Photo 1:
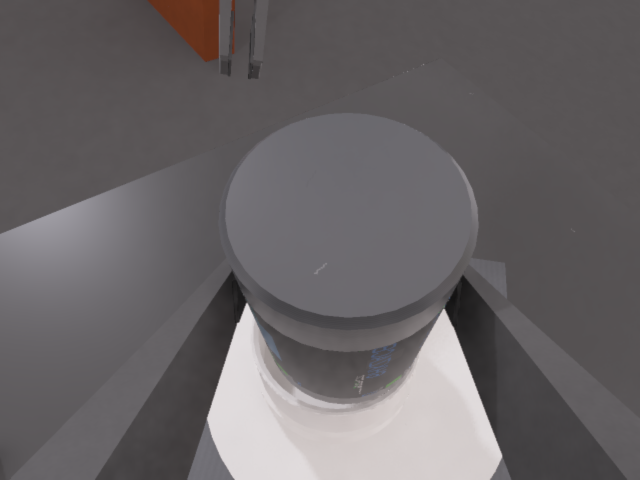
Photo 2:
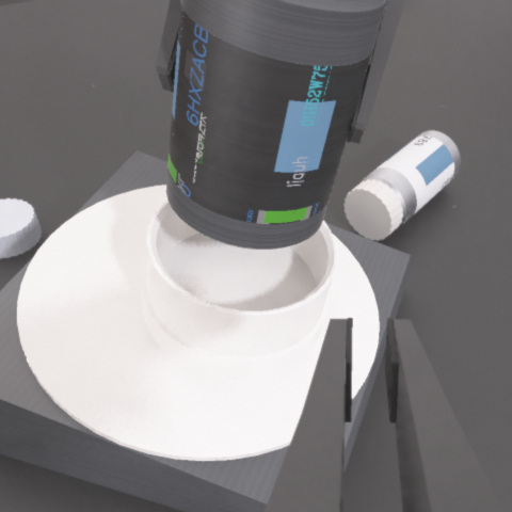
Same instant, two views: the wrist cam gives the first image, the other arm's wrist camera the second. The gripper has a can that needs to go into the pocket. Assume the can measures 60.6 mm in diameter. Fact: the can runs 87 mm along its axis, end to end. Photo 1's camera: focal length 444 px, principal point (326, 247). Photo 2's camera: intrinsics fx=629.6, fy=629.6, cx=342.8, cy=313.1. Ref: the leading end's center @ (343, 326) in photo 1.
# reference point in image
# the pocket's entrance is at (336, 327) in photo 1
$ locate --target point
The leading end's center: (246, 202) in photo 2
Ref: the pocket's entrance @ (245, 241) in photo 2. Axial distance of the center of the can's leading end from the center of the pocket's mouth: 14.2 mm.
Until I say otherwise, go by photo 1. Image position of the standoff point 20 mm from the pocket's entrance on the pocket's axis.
(337, 305)
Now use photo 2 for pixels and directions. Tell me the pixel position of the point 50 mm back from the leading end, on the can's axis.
(269, 80)
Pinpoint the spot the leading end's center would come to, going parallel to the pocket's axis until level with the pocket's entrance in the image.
(242, 229)
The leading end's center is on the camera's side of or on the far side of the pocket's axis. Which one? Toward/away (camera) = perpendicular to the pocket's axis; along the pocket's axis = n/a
far side
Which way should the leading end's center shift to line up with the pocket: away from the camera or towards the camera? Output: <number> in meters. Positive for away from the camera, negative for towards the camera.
-0.007
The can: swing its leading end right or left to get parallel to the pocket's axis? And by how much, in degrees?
right, 2°
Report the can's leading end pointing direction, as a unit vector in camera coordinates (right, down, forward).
[-0.25, 0.70, 0.67]
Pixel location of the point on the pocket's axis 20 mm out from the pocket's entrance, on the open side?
(251, 202)
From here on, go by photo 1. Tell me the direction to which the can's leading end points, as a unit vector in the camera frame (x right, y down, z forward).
[0.02, 0.49, 0.87]
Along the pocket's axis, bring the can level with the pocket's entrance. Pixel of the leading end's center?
(342, 341)
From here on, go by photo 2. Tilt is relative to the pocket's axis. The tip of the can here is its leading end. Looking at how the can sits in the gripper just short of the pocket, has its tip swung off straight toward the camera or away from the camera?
Its tip has swung 6° toward the camera.
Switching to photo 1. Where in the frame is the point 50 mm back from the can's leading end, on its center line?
(345, 272)
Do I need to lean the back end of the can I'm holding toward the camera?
No.
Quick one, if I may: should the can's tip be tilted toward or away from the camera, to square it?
Toward
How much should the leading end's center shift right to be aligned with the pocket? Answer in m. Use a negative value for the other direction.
-0.003
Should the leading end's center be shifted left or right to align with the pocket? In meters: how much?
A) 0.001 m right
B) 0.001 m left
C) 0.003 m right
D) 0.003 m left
D
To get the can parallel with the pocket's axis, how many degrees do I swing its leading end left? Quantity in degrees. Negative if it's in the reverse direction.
1
